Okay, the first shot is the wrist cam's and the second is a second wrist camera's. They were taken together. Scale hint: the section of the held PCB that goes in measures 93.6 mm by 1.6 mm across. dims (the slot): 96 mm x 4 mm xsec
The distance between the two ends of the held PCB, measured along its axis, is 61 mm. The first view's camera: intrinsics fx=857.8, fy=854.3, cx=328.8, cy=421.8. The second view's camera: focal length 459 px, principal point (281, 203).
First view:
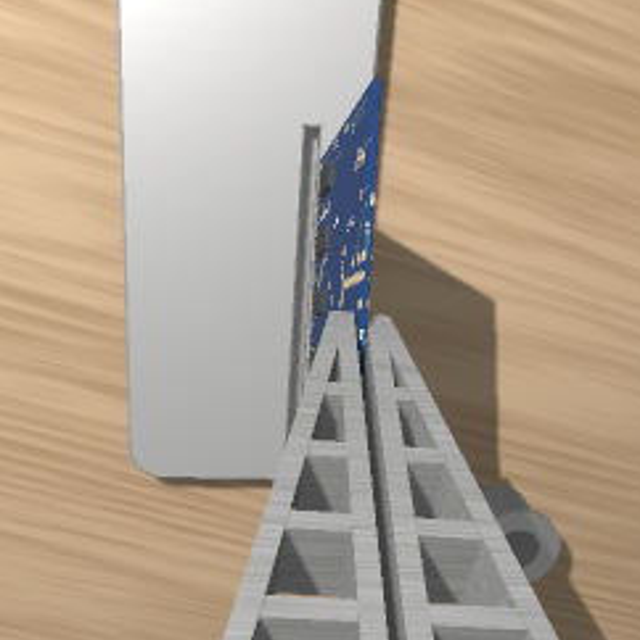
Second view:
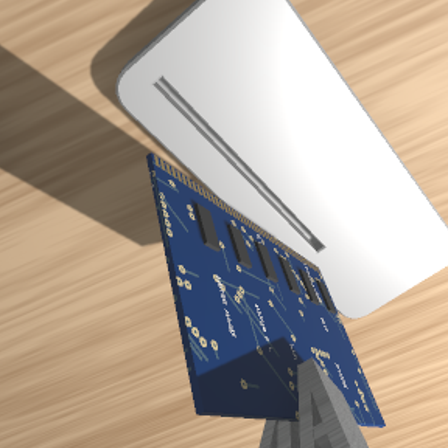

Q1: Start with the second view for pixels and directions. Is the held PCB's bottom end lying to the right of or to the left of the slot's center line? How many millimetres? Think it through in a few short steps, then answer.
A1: Leading end at (253, 225), slot at (249, 177)
Gap along the axis ≈ 33.9 mm
Pushed straight in, it lands at (246, 174)
Its miss has a component of 3.1 px to the left
Scale that way ≈ 2.64 px/mm
Offset = 3.1 / 2.64 = 1.2 mm
Final answer: Left, 1.2 mm
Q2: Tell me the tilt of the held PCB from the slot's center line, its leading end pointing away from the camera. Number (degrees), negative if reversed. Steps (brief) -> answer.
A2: If it were straight, the held PCB would be seen about 35° from end-on
It's seen about 56° from end-on
Its rear end leans 56 - 35 = 21° further from the camera, so its leading end points nearer to the camera
Final answer: -21
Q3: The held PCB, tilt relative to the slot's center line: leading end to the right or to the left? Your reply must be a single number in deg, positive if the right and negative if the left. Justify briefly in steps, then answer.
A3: Leading end at (253, 225)
30 mm back along its center line: (282, 308)
If it were straight, that would be at (263, 289)
The difference has a component of 16.9 px to the right
At about 3.7 px/mm, that's 16.9 / 3.7 = 4.6 mm
Its rear end leans asin(4.6 / 30) = 9° that way, so its leading end points to the left
Final answer: -9
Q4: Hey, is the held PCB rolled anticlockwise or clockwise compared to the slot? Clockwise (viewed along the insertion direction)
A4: Clockwise
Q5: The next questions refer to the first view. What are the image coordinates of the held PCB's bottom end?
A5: (312, 351)
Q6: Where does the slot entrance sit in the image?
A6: (302, 304)
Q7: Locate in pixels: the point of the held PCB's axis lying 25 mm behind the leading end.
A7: (328, 348)
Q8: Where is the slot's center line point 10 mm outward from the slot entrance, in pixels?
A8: (304, 315)
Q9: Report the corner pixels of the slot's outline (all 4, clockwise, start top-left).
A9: (305, 127), (320, 128), (299, 454), (286, 454)
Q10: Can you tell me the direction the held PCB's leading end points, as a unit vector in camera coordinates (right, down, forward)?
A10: [-0.17, -0.06, 0.98]
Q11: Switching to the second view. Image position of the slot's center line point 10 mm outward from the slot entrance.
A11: (251, 190)
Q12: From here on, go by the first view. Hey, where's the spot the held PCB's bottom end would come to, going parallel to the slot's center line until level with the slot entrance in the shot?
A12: (302, 310)
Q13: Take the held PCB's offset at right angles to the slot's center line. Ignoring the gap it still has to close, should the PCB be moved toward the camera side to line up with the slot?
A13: Yes
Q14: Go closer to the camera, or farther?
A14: Closer.
